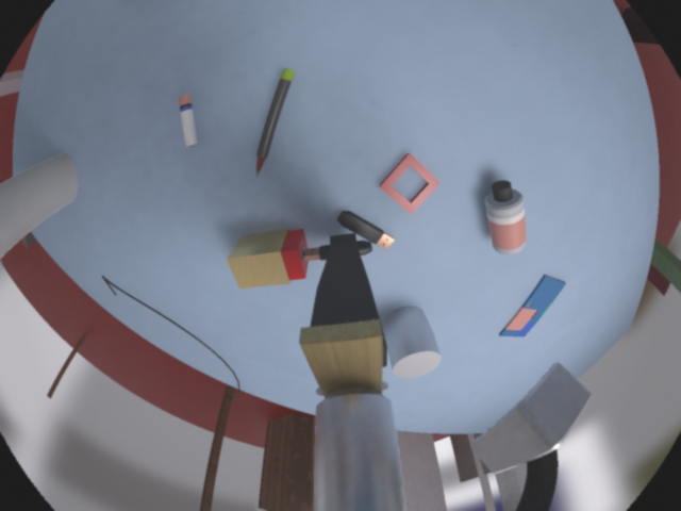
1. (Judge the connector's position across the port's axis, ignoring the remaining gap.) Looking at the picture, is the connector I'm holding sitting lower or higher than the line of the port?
lower

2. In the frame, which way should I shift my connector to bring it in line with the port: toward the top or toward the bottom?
top
